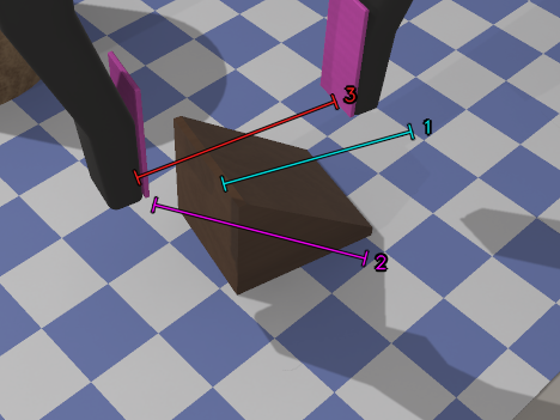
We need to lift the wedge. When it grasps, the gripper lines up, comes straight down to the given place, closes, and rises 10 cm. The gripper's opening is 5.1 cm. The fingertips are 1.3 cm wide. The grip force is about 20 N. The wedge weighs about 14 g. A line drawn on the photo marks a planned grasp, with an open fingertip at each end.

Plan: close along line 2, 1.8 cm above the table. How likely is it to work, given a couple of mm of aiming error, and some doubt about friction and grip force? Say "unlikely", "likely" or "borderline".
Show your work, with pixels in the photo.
Open fingertips: [154, 204] and [365, 258]
Way in: clear.
The fingers overlap it by 1.4 cm from their tips.
They meet a corner or a slope.
That's too steep for friction to hold.
Answer: unlikely
